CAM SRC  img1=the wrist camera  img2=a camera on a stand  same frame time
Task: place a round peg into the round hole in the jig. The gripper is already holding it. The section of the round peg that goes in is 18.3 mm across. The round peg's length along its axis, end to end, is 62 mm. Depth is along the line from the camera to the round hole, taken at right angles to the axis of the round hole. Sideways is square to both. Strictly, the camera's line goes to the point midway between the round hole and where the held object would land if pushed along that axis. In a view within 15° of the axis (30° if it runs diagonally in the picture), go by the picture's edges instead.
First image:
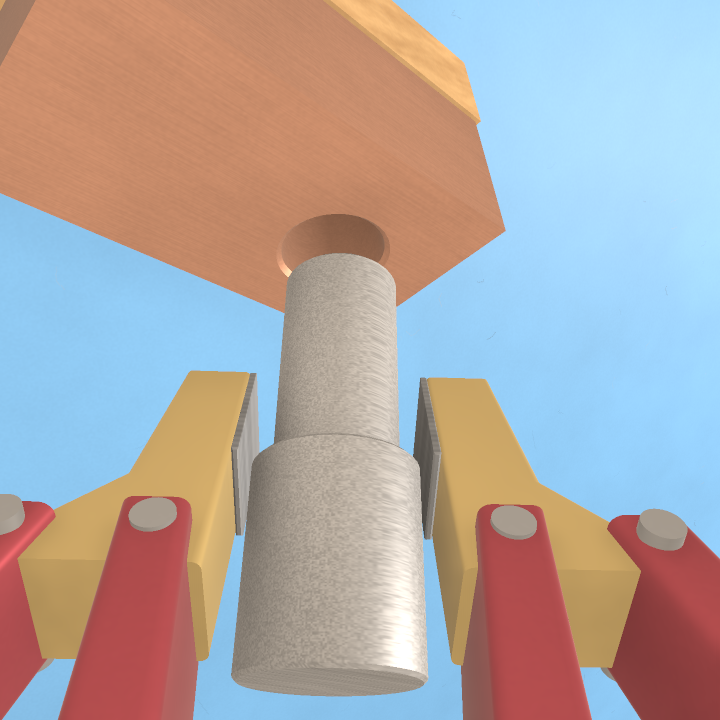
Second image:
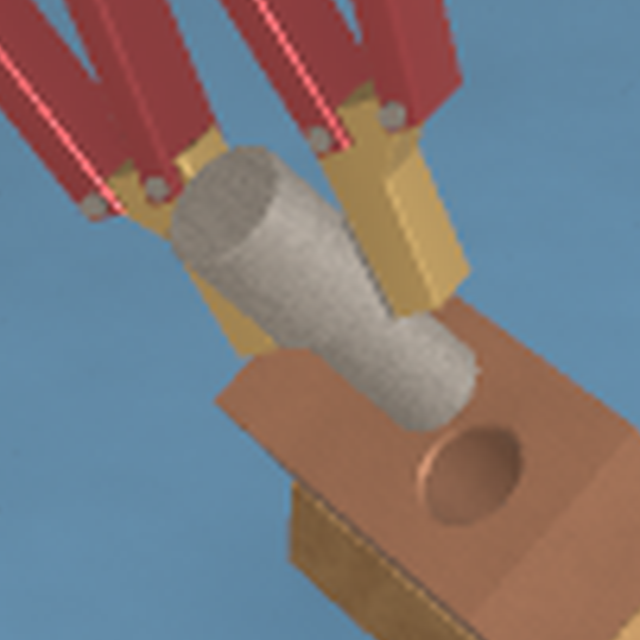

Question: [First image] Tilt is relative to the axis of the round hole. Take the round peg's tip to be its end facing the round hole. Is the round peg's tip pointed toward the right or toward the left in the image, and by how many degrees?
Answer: Toward the right, 6°
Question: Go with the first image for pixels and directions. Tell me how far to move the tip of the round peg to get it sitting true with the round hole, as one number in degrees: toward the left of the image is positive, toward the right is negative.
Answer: 6°
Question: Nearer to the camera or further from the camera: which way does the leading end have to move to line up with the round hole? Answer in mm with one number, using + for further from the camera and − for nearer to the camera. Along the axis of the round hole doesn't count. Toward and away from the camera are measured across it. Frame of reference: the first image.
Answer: +8.5
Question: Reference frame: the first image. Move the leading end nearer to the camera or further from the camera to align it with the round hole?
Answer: further
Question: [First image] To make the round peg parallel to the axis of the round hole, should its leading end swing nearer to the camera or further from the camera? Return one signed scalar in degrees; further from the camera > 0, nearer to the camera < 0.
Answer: -1
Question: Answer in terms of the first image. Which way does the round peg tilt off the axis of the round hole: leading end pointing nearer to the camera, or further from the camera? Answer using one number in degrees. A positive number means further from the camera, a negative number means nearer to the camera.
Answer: +1
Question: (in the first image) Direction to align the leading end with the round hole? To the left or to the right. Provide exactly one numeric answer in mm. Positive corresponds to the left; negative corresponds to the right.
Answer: +0.8
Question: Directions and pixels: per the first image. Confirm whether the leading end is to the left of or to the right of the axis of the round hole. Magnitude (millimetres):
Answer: right, 0.8 mm
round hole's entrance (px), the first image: [333, 254]
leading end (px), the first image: [341, 284]
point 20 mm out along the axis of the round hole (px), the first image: [342, 341]
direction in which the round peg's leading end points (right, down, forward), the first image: [0.01, -0.84, 0.54]
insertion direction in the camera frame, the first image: [-0.10, -0.84, 0.53]
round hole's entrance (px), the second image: [469, 472]
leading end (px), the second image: [437, 389]
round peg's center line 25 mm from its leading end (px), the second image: [353, 316]
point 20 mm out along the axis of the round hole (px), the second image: [413, 414]
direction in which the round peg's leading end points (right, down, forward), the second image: [0.65, 0.59, 0.47]
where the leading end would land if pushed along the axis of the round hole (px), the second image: [476, 430]
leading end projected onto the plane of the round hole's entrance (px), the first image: [334, 222]
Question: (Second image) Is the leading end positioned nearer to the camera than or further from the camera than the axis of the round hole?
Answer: further
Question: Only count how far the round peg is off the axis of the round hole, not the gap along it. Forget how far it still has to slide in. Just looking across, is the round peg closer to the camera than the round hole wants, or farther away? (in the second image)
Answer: farther away
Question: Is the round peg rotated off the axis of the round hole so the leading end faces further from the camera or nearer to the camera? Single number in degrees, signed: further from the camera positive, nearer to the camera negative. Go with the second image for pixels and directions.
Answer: -4
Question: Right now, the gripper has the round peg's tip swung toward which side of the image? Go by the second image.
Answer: Right
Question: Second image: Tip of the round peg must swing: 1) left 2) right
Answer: 1
